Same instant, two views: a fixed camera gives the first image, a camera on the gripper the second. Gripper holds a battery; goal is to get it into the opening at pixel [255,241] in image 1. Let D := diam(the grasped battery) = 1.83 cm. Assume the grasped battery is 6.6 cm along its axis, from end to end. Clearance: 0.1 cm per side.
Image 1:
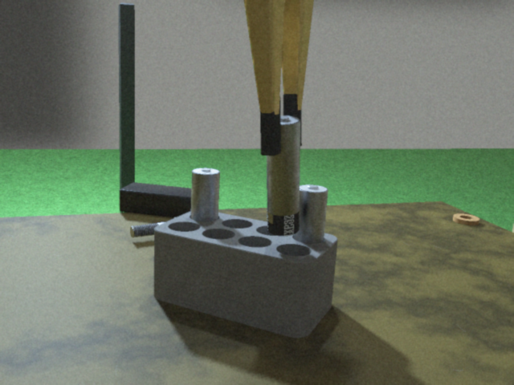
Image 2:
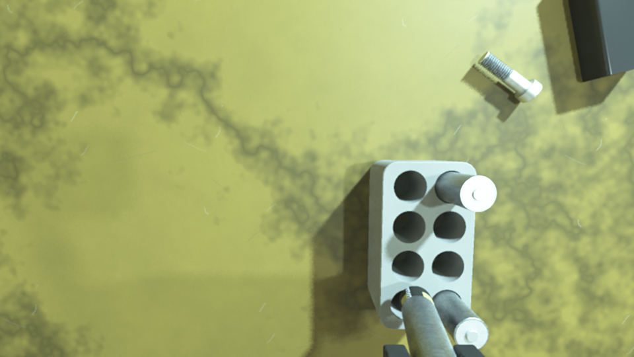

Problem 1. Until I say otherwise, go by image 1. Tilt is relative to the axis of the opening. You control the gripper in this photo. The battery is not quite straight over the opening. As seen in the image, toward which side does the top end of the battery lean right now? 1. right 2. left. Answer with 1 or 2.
2
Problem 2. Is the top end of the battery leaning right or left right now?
Left
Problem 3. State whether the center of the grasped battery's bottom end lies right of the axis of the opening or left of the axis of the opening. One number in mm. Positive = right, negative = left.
15.9
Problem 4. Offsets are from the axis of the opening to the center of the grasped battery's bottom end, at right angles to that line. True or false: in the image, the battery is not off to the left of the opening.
True
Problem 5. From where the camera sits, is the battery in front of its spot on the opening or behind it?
in front
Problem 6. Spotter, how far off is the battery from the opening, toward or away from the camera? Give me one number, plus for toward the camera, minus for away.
+5.0 mm
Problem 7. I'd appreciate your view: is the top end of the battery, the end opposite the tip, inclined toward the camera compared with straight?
Yes
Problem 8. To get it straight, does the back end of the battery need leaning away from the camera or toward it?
Away from the camera
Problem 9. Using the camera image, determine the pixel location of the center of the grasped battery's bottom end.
(283, 229)
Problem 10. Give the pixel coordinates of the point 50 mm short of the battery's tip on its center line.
(283, 146)
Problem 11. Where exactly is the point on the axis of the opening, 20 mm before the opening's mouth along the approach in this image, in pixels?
(256, 209)
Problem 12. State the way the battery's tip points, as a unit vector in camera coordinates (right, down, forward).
[0.02, 0.92, 0.39]
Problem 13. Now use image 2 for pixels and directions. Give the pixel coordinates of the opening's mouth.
(408, 266)
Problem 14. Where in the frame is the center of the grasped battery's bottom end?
(415, 300)
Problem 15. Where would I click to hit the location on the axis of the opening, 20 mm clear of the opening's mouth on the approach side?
(418, 279)
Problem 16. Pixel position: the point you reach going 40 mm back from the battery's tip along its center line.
(428, 341)
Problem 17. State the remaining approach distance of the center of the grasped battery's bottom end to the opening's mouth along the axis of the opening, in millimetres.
10.3 mm
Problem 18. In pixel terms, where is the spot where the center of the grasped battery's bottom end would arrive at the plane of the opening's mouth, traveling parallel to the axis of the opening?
(409, 292)
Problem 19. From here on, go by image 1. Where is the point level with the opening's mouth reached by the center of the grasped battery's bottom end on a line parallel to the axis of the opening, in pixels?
(282, 246)
